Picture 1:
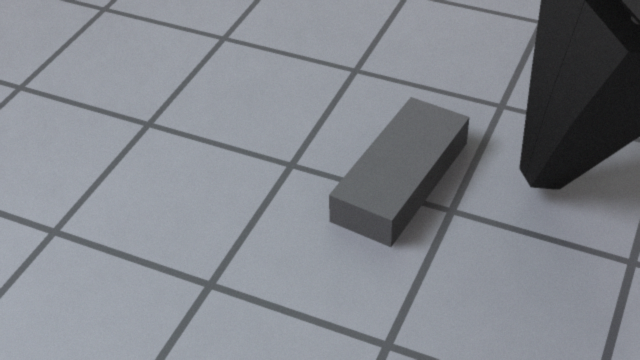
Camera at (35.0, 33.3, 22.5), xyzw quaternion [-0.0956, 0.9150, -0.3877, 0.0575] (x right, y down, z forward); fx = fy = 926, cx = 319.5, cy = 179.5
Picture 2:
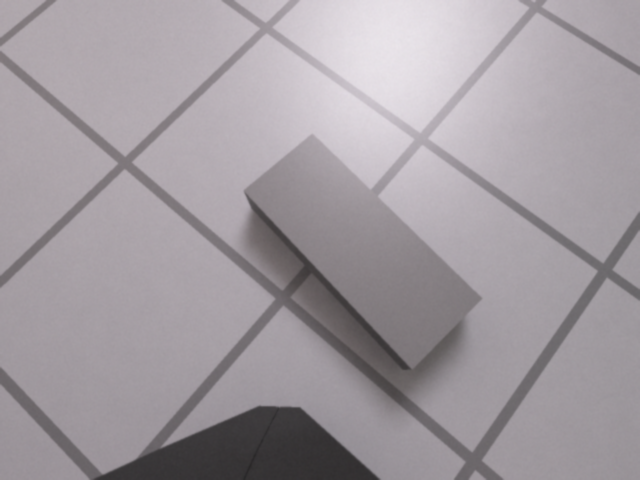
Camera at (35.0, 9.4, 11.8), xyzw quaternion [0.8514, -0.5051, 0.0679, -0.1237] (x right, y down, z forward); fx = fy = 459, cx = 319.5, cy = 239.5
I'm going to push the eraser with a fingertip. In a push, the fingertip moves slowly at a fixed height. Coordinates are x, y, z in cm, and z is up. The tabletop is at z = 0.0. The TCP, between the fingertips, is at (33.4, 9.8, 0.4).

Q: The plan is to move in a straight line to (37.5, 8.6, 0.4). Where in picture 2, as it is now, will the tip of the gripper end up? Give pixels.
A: (400, 299)

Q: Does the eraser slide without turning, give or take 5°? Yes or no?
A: No
